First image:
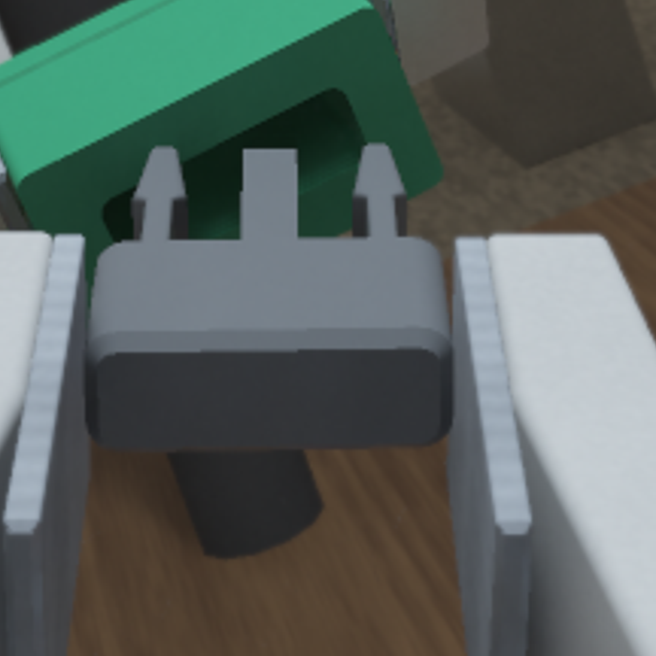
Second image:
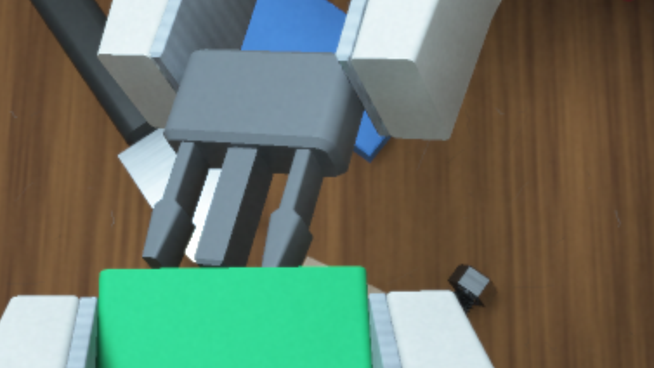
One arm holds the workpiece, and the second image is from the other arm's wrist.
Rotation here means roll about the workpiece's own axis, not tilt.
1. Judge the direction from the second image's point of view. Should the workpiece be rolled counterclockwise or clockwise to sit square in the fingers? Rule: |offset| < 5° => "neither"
neither
